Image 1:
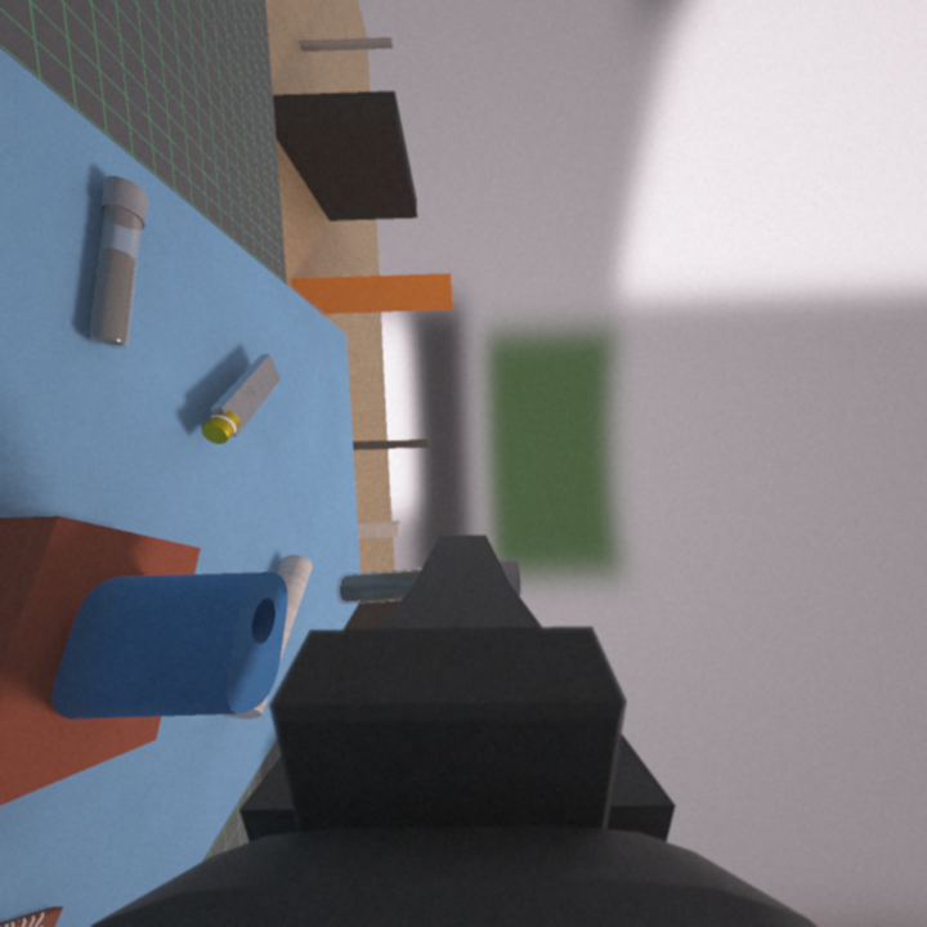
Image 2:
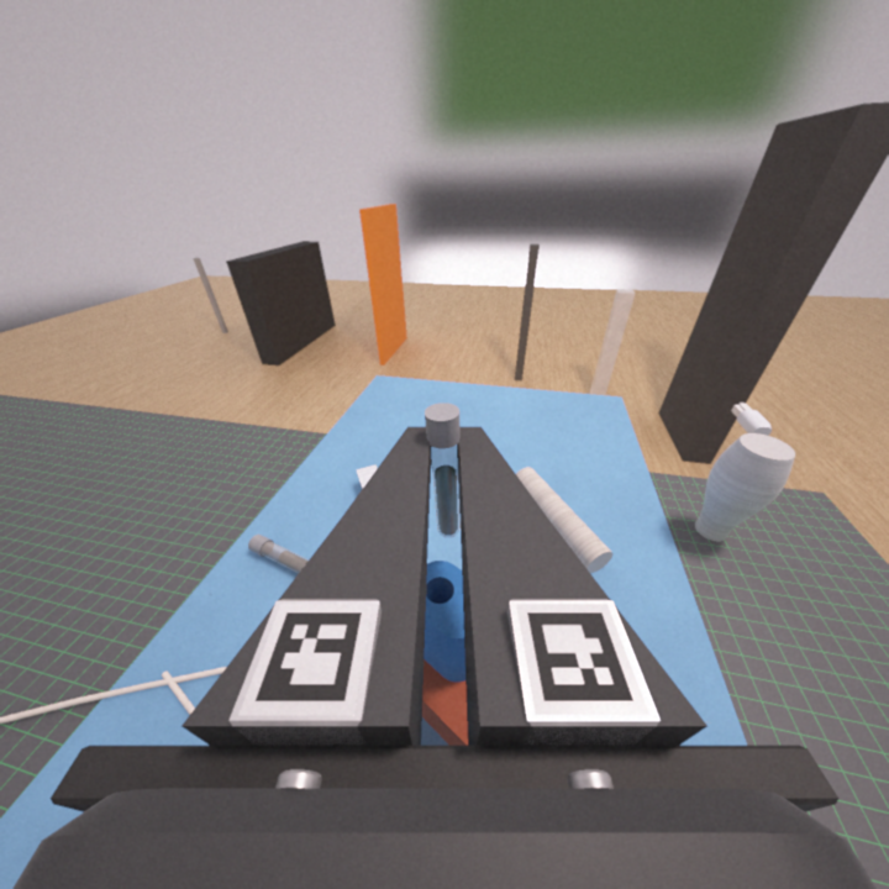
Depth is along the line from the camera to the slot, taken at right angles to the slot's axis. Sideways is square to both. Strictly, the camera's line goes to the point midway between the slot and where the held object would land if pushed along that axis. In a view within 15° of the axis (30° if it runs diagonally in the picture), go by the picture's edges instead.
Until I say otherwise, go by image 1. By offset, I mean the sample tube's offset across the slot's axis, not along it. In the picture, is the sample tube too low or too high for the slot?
It's too high in the picture.
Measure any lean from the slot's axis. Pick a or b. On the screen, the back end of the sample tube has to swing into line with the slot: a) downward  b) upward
a
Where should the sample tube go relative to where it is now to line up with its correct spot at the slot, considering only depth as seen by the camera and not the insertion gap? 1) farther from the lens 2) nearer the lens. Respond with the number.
2
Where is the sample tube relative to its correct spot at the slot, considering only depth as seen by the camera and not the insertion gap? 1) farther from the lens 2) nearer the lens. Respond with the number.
1
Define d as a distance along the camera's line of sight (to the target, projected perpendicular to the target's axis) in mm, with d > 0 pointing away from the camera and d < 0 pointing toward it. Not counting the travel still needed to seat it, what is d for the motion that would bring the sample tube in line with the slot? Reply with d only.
-15.7
